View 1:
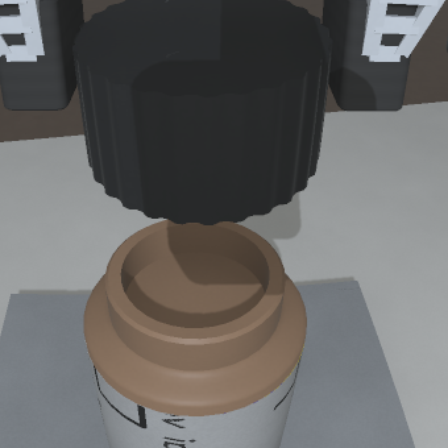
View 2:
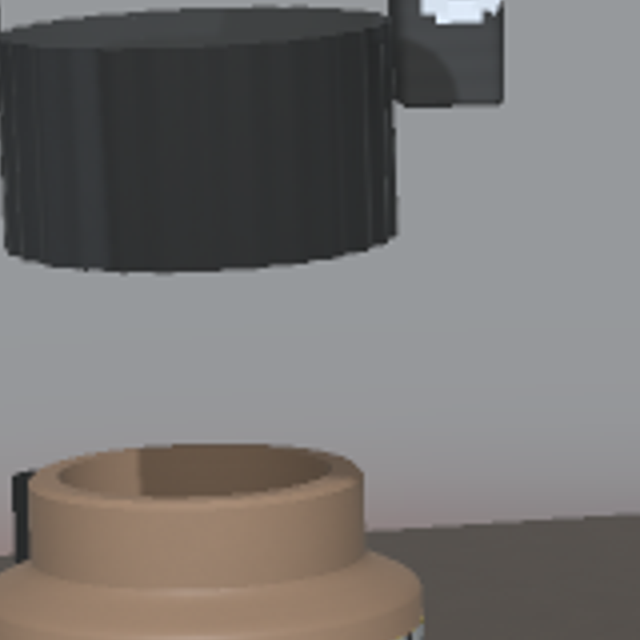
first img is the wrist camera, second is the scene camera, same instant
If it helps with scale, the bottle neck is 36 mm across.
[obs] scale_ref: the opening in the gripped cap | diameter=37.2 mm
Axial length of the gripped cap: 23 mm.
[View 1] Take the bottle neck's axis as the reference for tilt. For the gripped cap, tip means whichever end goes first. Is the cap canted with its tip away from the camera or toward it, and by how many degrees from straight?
Tip away from the camera, 3°

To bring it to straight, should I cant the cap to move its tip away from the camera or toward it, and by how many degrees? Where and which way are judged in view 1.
Tip toward the camera, 3°

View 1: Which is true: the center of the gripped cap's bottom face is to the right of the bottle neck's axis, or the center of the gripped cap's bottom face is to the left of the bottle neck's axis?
Right

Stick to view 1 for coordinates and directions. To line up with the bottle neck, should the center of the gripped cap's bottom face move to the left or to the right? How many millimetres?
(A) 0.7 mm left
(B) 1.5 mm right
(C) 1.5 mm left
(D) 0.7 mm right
C

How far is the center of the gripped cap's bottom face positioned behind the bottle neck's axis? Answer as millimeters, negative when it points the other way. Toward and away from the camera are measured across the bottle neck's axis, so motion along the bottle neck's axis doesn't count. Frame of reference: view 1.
8.4

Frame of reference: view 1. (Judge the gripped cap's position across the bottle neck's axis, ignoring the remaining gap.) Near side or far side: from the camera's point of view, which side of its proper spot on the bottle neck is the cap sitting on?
Far side
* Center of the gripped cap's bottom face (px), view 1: [203, 145]
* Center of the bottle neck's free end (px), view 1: [195, 271]
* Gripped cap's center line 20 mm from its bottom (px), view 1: [202, 48]
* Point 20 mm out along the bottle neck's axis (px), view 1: [195, 190]
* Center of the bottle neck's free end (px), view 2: [194, 471]
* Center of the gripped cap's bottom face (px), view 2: [200, 238]
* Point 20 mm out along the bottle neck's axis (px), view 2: [188, 285]
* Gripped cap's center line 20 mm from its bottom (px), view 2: [193, 55]
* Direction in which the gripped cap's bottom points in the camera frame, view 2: [0.05, 0.98, 0.18]
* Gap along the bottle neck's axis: 24.1 mm
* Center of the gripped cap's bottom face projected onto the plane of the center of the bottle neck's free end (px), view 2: [208, 457]
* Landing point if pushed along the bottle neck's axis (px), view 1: [202, 242]

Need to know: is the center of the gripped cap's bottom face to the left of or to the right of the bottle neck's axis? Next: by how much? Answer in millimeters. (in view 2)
Right, 1.5 mm
